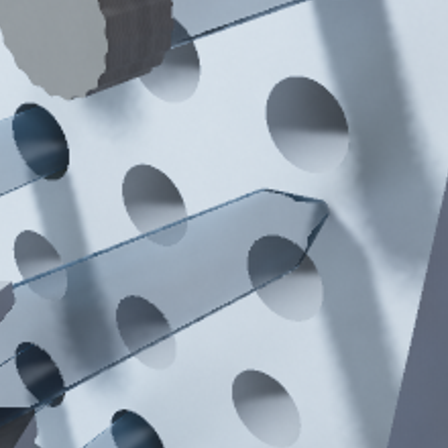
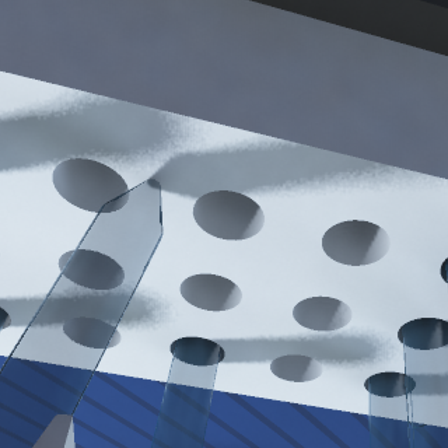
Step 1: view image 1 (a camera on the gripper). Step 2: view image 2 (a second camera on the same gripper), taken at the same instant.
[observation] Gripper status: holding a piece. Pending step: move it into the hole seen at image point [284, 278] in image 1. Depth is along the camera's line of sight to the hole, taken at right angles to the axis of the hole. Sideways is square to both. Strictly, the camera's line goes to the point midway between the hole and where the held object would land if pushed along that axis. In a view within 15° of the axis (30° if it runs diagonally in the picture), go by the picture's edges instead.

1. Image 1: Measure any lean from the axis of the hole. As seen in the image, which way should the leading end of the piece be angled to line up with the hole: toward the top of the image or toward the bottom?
top
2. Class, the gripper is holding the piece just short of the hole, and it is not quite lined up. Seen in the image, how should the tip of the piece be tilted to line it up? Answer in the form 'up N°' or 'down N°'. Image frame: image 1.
up 7°
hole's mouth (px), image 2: (228, 216)
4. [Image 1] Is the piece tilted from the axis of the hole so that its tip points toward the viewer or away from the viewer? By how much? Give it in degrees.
5° away
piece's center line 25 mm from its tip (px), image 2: (97, 284)
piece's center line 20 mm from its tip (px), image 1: (223, 254)
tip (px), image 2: (153, 184)
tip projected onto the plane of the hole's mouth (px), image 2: (153, 183)
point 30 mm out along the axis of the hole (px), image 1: (132, 393)
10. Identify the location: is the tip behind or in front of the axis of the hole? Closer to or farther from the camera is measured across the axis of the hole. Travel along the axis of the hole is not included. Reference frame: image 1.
in front
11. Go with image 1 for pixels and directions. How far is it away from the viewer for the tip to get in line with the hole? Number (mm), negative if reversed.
+15.4
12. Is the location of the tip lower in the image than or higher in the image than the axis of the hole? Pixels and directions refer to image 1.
higher
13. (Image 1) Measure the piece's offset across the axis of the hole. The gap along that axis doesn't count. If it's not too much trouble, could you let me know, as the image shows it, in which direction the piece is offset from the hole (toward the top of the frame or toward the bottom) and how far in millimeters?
Toward the top of the frame, 5.2 mm
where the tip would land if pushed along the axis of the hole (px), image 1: (322, 208)
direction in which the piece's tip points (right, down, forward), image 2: [0.17, -0.72, 0.68]
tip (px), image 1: (321, 209)
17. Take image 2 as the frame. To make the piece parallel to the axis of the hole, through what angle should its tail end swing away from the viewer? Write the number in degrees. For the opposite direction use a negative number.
-3
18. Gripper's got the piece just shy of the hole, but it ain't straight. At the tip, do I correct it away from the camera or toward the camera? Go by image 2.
Away
